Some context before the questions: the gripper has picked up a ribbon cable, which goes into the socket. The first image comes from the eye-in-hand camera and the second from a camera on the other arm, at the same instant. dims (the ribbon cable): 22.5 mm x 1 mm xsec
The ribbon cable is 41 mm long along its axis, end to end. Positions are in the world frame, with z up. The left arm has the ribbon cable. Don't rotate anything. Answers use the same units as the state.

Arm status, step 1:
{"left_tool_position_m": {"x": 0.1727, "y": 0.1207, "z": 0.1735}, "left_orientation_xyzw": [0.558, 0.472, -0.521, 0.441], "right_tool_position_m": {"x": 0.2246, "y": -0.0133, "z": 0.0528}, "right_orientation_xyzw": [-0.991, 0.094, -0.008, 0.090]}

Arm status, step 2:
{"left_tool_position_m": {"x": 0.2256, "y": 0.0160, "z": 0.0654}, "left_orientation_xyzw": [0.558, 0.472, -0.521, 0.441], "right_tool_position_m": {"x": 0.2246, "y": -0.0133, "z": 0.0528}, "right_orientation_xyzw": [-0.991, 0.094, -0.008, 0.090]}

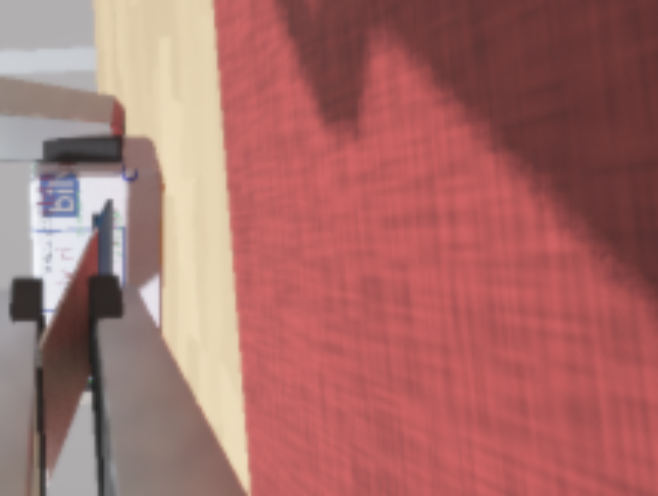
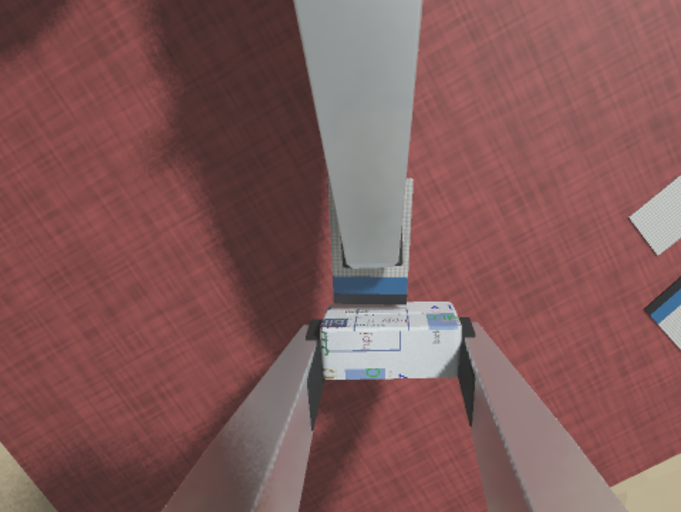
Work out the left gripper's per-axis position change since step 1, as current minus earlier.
{"x": 0.0529, "y": -0.1047, "z": -0.1081}
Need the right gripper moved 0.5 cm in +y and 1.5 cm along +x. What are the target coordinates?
{"x": 0.2396, "y": -0.0083, "z": 0.0528}
